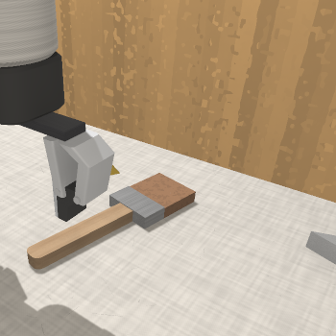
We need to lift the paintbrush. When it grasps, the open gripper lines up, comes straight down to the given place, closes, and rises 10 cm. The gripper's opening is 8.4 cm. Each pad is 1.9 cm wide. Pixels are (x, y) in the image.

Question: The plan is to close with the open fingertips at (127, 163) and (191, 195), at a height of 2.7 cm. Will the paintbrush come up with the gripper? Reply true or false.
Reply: false
